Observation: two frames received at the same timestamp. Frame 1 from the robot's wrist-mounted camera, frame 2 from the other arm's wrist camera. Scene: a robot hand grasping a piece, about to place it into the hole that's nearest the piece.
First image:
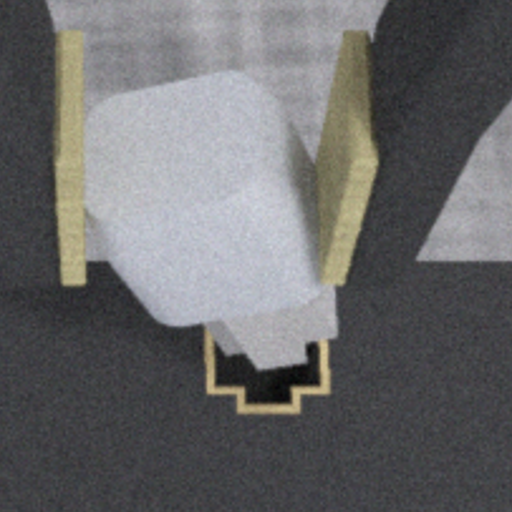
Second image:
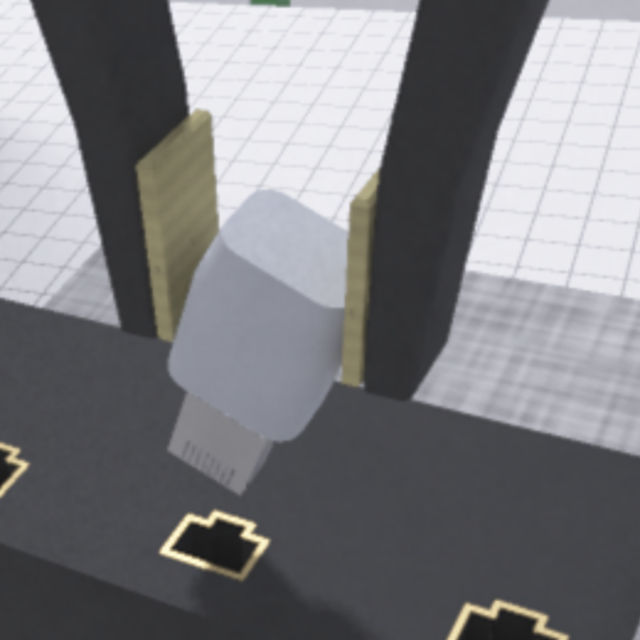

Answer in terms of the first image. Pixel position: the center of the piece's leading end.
(280, 318)
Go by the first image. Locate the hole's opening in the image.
(267, 359)
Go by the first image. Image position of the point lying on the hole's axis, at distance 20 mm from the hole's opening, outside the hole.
(285, 274)
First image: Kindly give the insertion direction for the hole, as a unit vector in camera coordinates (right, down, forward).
[0.00, 0.32, 0.95]
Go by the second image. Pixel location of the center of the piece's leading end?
(215, 458)
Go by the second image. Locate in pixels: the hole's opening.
(214, 546)
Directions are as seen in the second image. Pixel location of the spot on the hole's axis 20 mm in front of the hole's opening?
(204, 438)
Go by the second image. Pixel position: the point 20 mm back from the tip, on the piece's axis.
(259, 350)
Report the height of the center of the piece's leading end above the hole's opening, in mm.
15 mm
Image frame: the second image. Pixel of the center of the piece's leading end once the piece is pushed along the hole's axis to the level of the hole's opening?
(221, 536)
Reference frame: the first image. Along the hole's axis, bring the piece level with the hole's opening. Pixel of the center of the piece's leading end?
(267, 378)
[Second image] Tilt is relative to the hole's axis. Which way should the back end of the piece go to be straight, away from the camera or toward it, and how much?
Away from the camera, 11.2 degrees.
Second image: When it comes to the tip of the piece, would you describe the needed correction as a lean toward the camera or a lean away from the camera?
Toward
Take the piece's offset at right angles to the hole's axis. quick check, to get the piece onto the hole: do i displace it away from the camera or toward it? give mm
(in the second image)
toward the camera, 2 mm
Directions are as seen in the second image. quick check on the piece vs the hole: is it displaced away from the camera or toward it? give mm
away from the camera, 2 mm
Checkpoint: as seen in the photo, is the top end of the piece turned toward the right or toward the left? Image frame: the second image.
right
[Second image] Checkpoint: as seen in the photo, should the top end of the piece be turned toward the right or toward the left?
left
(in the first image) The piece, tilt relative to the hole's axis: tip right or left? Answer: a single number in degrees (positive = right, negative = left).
20.6
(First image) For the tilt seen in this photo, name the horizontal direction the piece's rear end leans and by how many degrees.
Left, 20.6°
